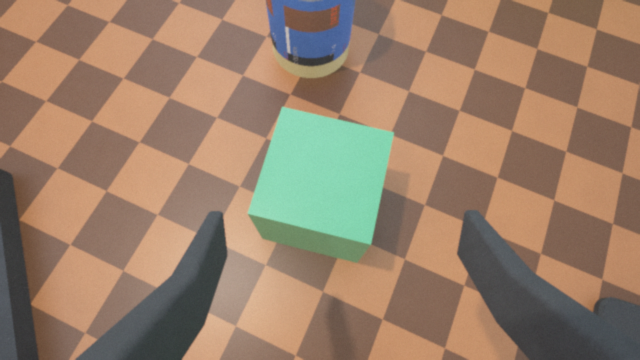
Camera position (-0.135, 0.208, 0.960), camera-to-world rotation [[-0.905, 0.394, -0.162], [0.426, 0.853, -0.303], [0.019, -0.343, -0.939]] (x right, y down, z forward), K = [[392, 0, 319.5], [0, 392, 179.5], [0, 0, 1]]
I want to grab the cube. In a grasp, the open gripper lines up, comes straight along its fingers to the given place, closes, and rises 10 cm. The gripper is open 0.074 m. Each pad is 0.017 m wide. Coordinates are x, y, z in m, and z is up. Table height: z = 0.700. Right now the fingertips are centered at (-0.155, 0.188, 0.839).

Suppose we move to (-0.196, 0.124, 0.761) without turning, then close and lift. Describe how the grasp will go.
A finger hits the cube on the way in.

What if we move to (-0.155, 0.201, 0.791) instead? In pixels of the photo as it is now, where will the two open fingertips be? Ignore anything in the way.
(259, 286) and (436, 284)
